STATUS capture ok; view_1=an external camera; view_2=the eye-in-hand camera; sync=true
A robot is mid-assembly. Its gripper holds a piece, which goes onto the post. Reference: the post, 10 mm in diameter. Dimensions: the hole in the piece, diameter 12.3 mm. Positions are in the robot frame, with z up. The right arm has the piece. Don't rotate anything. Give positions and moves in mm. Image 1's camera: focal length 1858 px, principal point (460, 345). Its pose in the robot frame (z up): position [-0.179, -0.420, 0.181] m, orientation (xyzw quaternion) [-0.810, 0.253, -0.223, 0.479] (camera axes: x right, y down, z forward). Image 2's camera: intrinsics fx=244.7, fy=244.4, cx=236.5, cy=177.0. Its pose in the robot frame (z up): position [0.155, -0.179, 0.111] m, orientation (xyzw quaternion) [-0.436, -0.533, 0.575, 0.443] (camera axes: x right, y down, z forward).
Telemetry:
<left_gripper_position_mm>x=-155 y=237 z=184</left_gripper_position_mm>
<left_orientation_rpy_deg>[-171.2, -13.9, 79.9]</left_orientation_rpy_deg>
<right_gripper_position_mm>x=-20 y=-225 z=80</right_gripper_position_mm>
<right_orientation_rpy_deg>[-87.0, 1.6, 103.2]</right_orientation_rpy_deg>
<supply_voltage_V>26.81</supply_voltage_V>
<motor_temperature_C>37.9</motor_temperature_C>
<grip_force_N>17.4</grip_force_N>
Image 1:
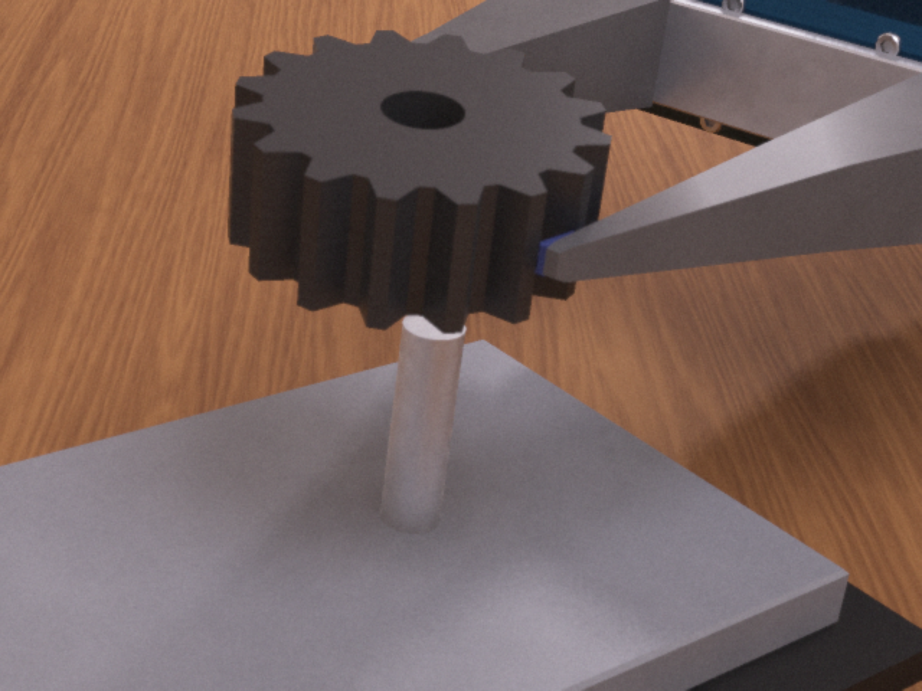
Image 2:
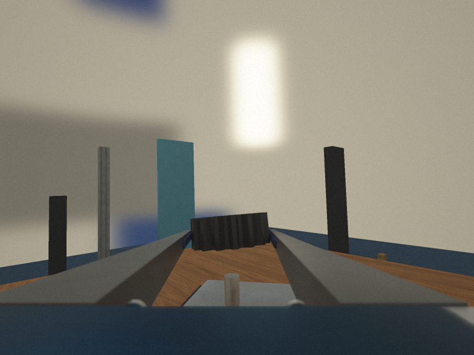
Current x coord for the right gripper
-20 mm
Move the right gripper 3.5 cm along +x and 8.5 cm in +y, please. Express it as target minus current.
x=35 y=85 z=0
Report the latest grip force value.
17.4 N
